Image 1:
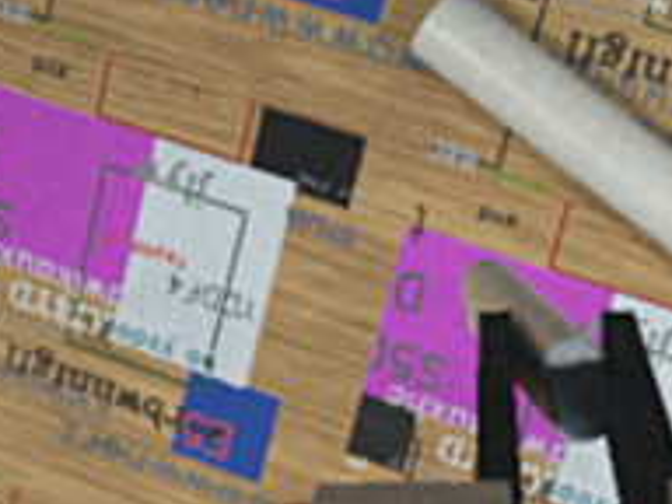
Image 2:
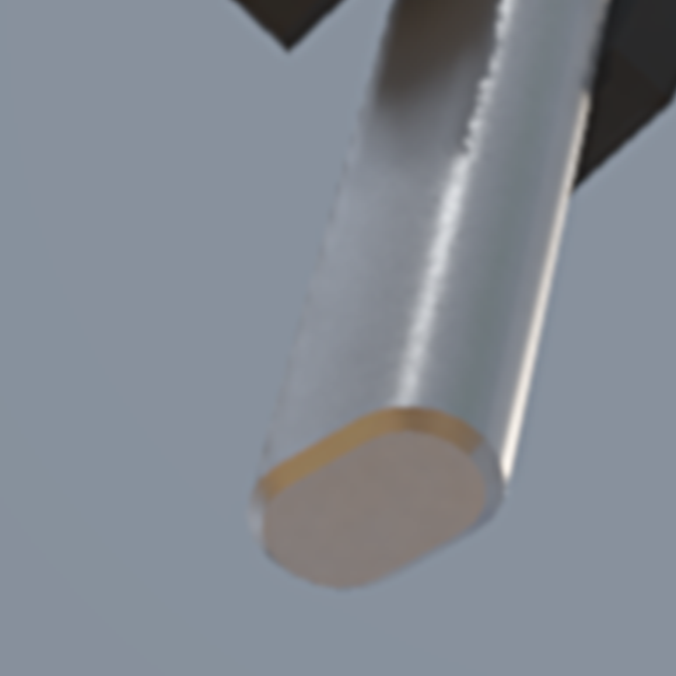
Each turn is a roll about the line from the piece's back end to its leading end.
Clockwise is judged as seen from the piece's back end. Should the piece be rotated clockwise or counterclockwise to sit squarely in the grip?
clockwise
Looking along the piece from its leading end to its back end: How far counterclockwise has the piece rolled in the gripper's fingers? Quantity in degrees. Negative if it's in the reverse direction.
-10.1
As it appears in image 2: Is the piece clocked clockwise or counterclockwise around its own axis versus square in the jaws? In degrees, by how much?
10.1° clockwise
